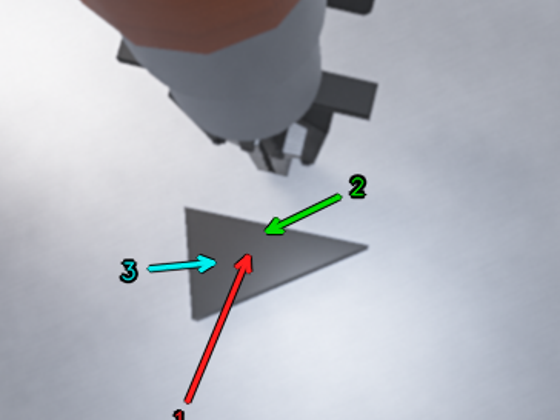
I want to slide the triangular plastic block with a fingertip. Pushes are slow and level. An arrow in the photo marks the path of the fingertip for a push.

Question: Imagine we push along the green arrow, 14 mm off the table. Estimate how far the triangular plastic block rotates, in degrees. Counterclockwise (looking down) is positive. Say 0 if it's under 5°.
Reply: 0
